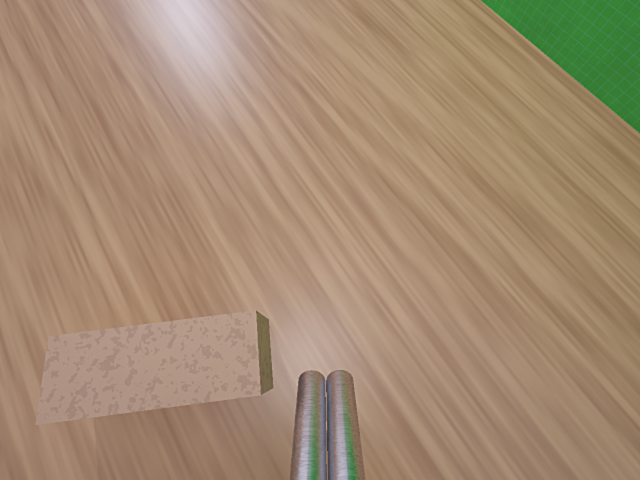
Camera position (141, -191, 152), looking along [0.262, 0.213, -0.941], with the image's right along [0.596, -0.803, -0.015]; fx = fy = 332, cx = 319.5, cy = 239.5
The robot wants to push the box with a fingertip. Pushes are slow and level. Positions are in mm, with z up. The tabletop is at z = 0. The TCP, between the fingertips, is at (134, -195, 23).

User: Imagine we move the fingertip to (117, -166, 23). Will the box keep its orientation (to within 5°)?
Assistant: Yes.

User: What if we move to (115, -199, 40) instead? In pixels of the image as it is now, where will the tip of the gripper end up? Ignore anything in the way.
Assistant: (295, 453)
